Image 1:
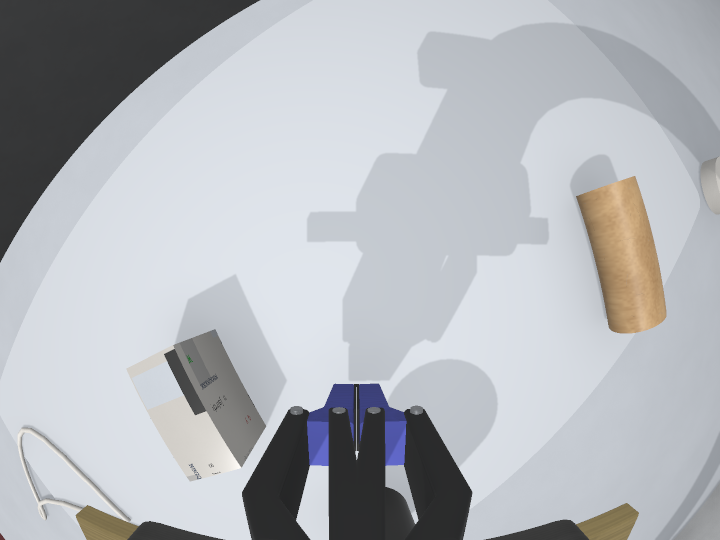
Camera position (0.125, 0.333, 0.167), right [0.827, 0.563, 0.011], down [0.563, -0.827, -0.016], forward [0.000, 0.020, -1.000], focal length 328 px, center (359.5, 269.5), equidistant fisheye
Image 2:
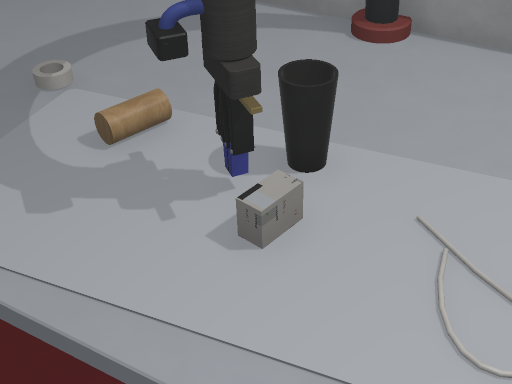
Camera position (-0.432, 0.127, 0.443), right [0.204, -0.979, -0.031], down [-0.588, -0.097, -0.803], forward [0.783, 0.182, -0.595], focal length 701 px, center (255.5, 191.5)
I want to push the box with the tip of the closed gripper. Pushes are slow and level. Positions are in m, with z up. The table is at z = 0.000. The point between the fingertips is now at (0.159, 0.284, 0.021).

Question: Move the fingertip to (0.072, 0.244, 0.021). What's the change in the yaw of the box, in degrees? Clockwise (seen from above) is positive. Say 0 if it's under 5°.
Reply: -44

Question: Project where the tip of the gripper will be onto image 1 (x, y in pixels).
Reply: (173, 360)
